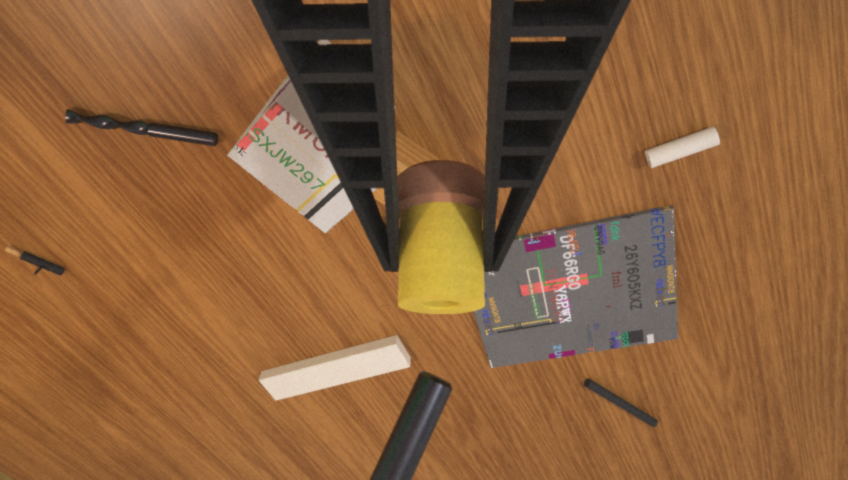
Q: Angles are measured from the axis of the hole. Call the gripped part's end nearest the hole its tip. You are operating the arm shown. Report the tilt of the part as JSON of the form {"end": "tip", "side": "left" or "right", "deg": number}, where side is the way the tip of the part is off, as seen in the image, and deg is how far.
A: {"end": "tip", "side": "right", "deg": 25}

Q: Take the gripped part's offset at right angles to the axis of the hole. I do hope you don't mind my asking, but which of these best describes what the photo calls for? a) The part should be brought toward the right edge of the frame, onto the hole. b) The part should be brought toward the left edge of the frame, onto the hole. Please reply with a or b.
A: a

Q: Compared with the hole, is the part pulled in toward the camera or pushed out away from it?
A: Pulled in

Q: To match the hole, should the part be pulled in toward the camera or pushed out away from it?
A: Pushed out

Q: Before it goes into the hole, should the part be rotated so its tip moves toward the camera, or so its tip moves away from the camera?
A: It should be rotated so its tip moves away from the camera.
